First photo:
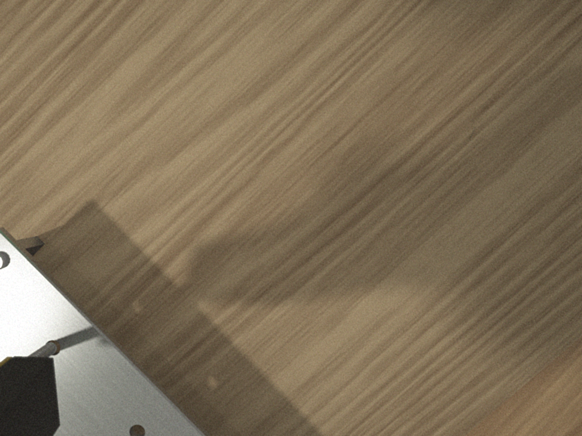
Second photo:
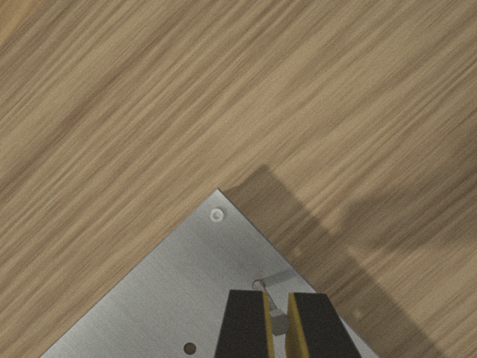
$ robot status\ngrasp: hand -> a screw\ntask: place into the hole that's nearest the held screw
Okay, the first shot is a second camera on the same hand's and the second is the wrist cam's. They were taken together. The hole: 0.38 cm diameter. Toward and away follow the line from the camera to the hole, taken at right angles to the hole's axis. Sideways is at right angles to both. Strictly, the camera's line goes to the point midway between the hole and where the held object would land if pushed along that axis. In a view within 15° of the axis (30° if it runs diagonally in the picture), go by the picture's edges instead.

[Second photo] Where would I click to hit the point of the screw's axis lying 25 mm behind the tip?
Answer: [278, 323]
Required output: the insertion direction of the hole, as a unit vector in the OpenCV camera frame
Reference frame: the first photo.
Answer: [0.01, -0.07, 1.00]
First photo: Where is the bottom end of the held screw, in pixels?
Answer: [50, 348]
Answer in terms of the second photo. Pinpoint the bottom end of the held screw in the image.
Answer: [257, 285]
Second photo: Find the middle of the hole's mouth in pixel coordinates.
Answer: [258, 285]
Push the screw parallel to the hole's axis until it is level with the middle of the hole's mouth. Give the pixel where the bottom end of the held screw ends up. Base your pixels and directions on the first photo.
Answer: [51, 347]
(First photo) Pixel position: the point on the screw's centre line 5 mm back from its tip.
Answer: [40, 355]
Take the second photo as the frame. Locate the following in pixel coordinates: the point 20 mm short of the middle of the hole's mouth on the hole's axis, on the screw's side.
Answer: [262, 319]
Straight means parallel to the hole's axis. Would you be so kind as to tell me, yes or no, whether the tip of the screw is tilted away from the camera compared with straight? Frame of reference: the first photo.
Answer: Yes
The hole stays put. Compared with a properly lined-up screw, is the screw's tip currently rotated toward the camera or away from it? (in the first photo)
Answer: The tip is rotated 9° away from the camera.
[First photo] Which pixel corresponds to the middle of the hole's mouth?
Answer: [52, 347]
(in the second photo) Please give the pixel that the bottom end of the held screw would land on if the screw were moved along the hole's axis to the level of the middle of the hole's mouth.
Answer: [257, 285]
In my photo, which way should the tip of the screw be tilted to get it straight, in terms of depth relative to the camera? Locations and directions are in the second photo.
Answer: Toward the camera
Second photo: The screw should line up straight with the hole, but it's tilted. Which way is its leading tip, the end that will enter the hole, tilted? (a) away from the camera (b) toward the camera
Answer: a
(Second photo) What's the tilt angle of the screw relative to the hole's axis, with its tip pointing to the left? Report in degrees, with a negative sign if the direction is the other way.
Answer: 8
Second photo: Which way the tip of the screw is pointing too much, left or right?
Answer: It points too much to the left.
